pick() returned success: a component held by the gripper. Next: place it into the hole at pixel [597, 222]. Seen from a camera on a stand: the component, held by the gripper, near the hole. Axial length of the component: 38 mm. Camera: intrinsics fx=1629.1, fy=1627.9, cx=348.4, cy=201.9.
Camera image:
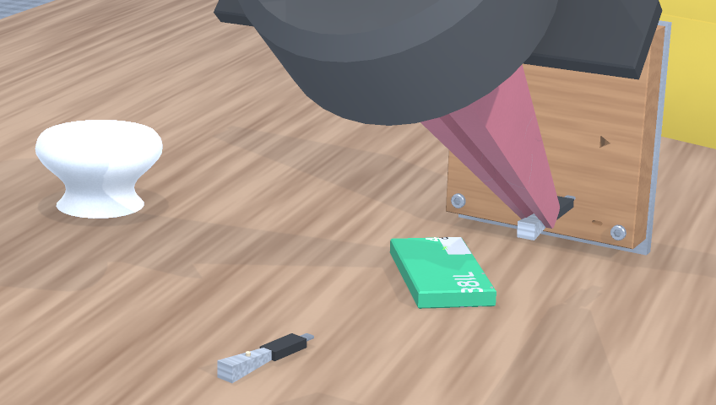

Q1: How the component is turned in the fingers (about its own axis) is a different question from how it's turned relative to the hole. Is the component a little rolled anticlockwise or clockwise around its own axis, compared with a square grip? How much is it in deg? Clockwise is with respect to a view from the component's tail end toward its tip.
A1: 0°

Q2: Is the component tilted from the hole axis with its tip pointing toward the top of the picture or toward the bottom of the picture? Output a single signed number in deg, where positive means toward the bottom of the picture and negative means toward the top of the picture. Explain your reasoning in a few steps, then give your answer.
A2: Tip at [570, 197]
30 mm back along its center line: [535, 223]
If it were straight, that would be at [535, 220]
The difference has a component of 3.0 px toward the bottom of the picture
At about 2.93 px/mm, that's 3.0 / 2.93 = 1.0 mm
Its tail end leans asin(1.0 / 30) = 2° that way, so its tip points toward the top of the picture
Answer: -2

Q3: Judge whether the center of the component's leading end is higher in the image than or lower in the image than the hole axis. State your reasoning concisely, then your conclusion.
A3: Tip at [570, 197], hole at [597, 222]
Gap along the axis ≈ 26.9 mm
Pushed straight in, it lands at [599, 177]
Its miss has a component of 45.3 px toward the top of the picture
Scale that way ≈ 2.69 px/mm
Offset = 45.3 / 2.69 = 16.8 mm
Answer: Higher

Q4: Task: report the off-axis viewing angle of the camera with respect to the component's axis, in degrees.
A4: 28

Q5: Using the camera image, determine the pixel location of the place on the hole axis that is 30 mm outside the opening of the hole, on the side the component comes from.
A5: [564, 246]

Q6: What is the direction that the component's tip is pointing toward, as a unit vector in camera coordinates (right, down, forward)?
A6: [0.50, -0.29, 0.82]
